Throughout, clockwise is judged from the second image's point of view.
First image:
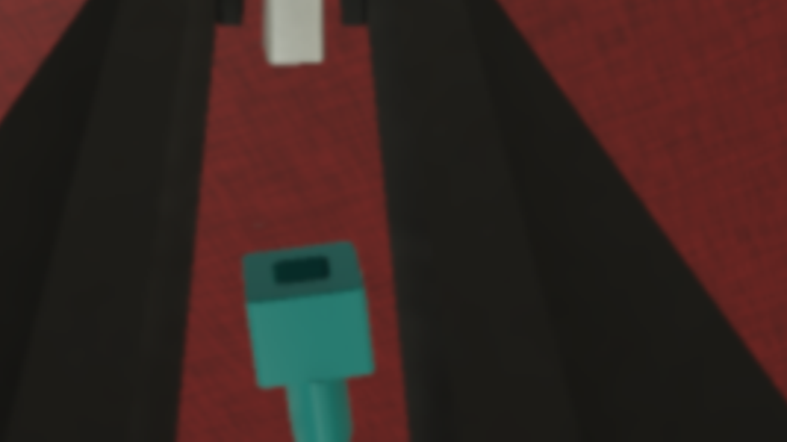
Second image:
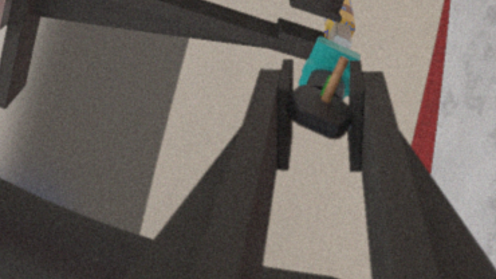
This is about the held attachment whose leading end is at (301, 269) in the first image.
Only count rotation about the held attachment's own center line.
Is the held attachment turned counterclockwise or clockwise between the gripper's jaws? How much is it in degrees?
Clockwise, 23.0°
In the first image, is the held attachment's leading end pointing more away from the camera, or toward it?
Toward
